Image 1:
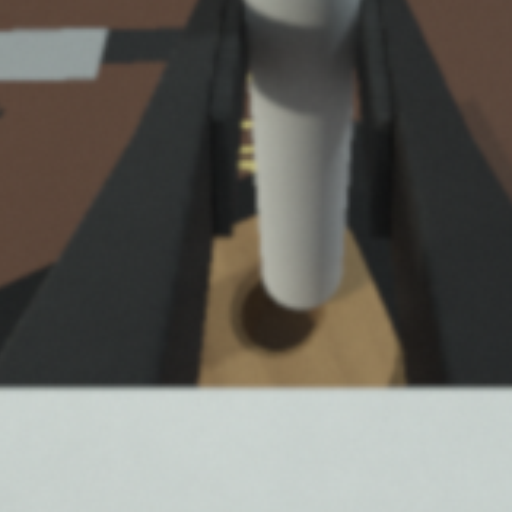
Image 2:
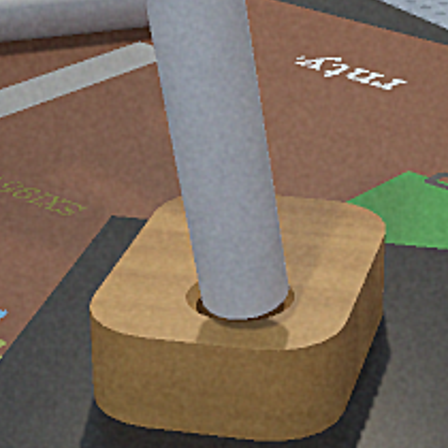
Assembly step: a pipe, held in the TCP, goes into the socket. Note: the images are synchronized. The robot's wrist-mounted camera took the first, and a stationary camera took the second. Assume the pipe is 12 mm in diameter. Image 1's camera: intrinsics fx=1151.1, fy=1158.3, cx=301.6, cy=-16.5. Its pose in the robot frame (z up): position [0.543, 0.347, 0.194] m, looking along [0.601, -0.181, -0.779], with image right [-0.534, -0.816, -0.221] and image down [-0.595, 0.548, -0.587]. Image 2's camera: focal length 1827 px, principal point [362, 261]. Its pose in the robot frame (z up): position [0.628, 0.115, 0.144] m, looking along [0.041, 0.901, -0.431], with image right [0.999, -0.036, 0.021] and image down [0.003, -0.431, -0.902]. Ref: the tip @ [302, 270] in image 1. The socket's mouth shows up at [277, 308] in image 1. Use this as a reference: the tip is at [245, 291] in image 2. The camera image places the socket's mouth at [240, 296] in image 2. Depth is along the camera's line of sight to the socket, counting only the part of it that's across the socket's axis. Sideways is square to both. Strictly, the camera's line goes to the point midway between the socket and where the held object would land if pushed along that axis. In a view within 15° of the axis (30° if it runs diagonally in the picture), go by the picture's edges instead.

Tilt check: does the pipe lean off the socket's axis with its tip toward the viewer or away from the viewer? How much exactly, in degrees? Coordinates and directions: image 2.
10 degrees away

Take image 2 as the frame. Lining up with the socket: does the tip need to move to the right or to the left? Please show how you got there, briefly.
Tip at [245, 291], socket at [240, 296]
Gap along the axis ≈ 3.8 mm
Pushed straight in, it lands at [245, 316]
Its miss has a component of 5.0 px to the right
Scale that way ≈ 7.22 px/mm
Offset = 5.0 / 7.22 = 0.7 mm
=> Left

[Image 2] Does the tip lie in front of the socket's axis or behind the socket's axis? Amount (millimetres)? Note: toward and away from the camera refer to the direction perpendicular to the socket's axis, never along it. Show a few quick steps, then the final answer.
Image 2: tip at [245, 291], socket at [240, 296]
Image 1: tip at [302, 270], socket at [277, 308]
Let g be the gap along the axis, d the offset away from image 2's camera, and s the offset to the right in image 2
s ≈ 0.7 mm
In image 2 it looks 0.6 mm out along the axis: 0.89 g + 0.45 d = 0.6
In image 1 it looks 6.1 mm across the axis (right is positive): -1.0 d - 0.05 s = 6.1
Solving: g = 3.8 mm, d = -6.1 mm
=> 6.1 mm in front

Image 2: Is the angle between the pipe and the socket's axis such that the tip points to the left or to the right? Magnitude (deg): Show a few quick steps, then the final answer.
Tip at [245, 291]
30 mm back along its center line: [213, 104]
If it were straight, that would be at [243, 84]
The difference has a component of 30.5 px to the left
At about 7.83 px/mm, that's 30.5 / 7.83 = 3.9 mm
Its top leans asin(3.9 / 30) = 7° that way, so its tip points to the right
=> 7 degrees right
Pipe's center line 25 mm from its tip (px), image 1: [302, 195]
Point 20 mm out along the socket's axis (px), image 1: [243, 254]
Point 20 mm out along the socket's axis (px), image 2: [239, 164]
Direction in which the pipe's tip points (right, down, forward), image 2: [0.10, 0.80, 0.59]
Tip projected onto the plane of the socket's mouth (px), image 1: [307, 280]
